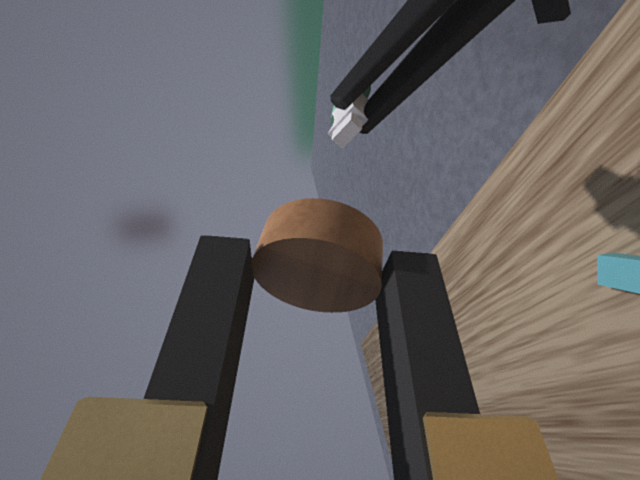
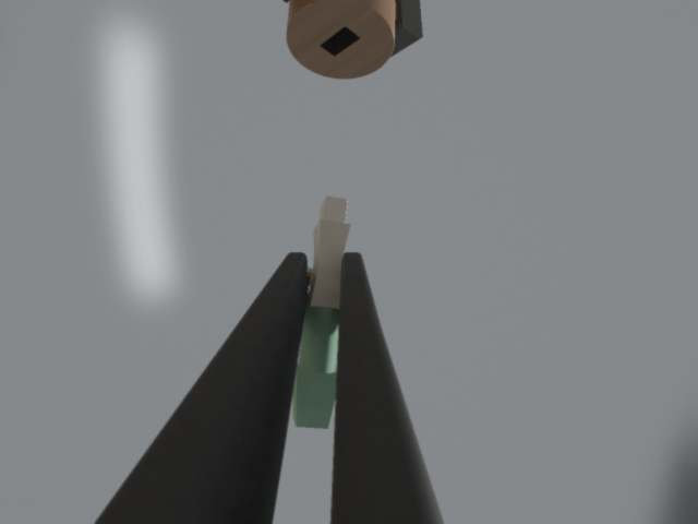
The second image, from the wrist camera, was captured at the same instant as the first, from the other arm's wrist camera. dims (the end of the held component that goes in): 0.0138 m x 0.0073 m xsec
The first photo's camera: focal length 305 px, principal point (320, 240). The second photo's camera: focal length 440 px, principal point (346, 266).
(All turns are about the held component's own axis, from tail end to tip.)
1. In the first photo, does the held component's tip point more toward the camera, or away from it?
toward
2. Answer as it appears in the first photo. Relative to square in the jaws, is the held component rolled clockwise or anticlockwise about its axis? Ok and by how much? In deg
anticlockwise, 10.9°
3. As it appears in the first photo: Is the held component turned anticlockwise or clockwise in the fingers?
anticlockwise
